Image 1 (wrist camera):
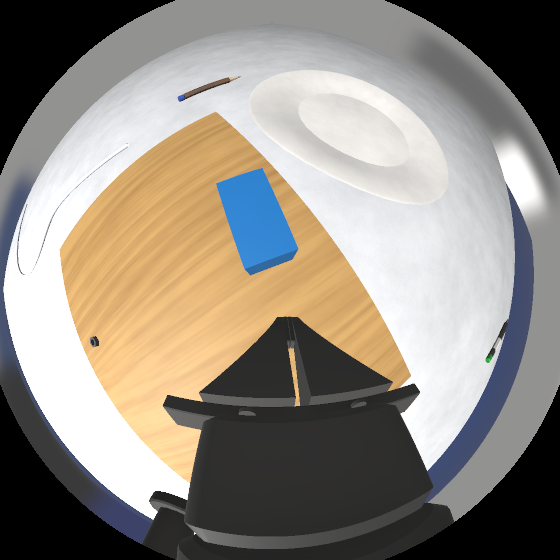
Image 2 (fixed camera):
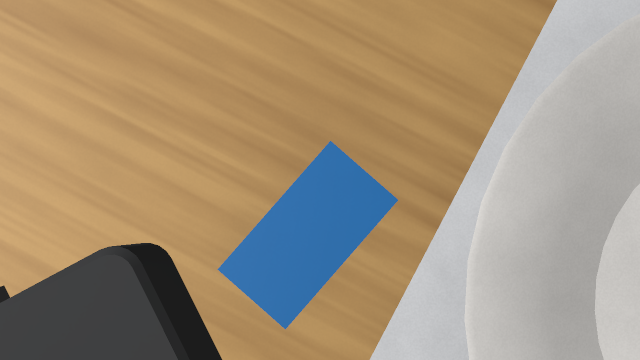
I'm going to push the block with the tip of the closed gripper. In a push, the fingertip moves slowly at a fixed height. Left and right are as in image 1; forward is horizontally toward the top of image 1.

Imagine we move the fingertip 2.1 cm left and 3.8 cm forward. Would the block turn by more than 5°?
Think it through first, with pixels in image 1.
The push goes from (287, 320) to (252, 259).
In image 1, it goes mostly up.
The center of mass is at (255, 221). Projected to the push's height, it's at (256, 226).
The push's line passes left of the center of mass.
Pushing up, left of the center of mass, turns it clockwise.
Answer: Yes.
